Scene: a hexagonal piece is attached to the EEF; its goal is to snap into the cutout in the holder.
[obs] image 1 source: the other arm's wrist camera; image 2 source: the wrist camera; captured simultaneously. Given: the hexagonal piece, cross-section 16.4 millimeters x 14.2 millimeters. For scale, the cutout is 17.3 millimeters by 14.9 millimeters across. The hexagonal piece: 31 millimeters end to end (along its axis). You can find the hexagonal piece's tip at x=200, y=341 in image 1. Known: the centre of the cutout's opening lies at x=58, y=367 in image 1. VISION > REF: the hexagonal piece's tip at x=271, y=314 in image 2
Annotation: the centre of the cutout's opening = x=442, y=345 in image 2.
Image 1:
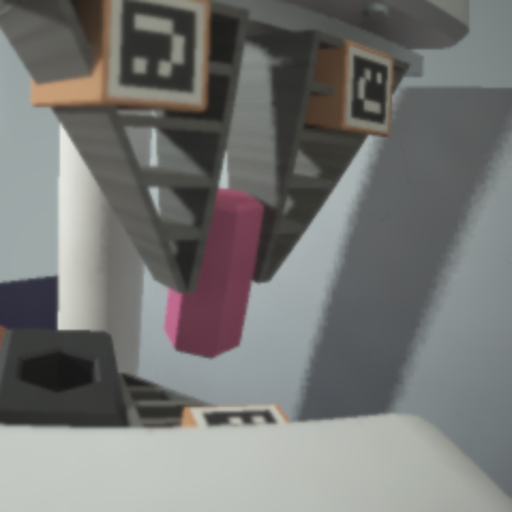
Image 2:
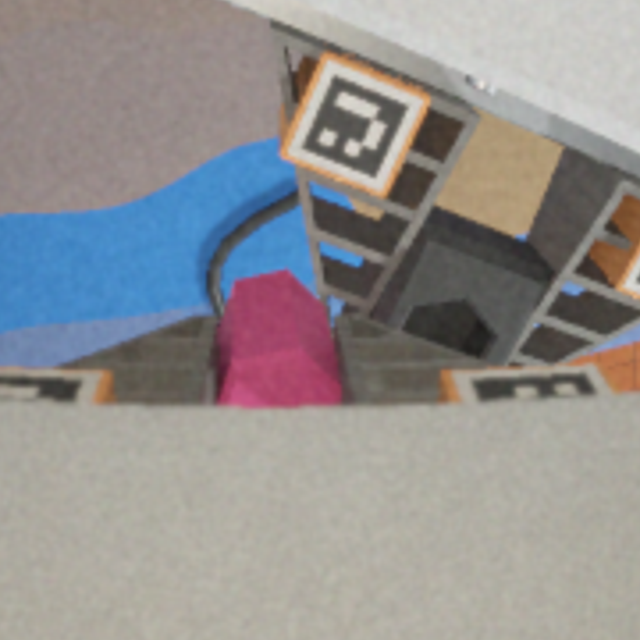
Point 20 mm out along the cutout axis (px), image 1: x=60, y=273
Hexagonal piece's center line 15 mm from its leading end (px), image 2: x=274, y=354
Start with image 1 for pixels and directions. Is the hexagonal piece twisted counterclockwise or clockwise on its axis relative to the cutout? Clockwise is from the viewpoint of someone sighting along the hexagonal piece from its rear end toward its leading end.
Counterclockwise
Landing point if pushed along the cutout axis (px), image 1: x=197, y=362
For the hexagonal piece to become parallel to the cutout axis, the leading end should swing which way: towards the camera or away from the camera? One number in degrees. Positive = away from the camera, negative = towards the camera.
-3
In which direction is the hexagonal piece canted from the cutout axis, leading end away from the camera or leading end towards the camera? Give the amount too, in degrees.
3° away
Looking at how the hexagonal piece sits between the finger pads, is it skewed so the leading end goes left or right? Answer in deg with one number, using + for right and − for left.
+2
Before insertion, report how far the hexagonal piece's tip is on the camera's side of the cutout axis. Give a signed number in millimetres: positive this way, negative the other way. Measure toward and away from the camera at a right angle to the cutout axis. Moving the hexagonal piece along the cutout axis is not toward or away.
-7.5
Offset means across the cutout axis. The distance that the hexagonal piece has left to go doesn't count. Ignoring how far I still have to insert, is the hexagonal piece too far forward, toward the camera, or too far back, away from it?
It's too far back.
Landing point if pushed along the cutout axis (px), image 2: x=271, y=301
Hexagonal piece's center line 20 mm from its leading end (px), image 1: x=214, y=250
